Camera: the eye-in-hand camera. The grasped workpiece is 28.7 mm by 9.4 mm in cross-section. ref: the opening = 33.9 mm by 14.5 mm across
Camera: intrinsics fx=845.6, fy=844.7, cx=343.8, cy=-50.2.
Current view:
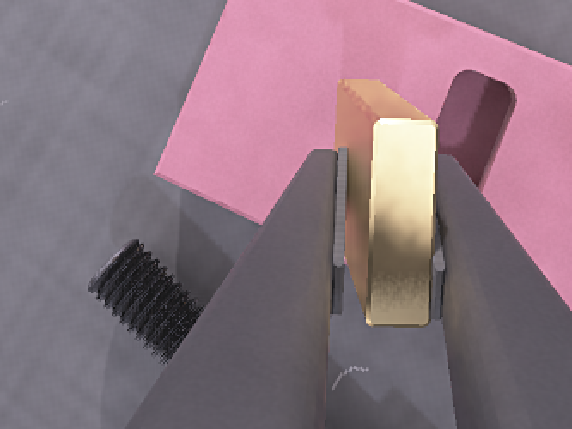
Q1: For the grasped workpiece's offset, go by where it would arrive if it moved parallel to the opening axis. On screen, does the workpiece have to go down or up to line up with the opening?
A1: Down
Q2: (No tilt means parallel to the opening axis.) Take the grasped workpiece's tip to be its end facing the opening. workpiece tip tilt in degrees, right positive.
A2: -13
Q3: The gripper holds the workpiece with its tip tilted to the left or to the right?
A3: The tip is tilted to the left.
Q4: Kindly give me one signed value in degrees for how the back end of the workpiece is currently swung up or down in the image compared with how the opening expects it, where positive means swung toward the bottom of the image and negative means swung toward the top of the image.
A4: +6°
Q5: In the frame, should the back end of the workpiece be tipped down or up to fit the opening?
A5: up
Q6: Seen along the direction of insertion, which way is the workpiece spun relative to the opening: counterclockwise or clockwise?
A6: It's spun counterclockwise.
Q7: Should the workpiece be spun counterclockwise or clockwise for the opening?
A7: Clockwise
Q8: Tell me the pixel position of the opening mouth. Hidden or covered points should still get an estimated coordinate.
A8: (461, 149)
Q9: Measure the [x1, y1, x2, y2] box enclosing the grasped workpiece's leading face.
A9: [333, 81, 378, 216]
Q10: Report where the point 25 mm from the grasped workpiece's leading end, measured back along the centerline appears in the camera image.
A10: (372, 174)
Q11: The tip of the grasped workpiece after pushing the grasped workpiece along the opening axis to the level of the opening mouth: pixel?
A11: (363, 144)
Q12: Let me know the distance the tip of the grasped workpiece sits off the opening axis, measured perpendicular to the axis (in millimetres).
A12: 21.5 mm
